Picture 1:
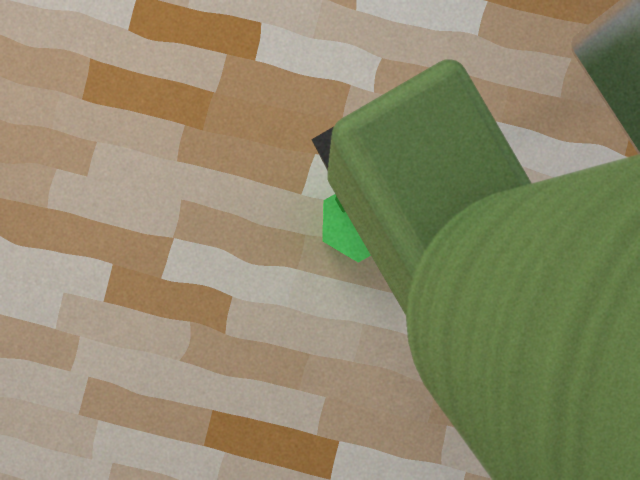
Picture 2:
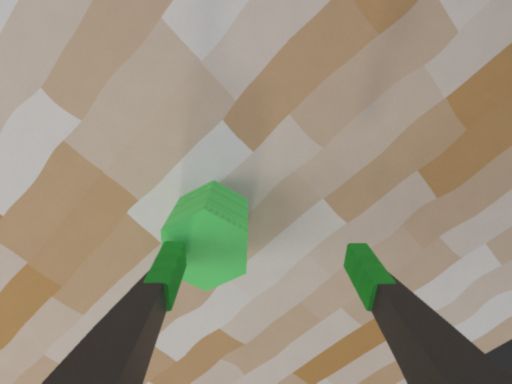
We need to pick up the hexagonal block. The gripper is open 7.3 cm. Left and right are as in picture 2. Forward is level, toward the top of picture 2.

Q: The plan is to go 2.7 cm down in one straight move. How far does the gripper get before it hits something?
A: About 0.3 cm
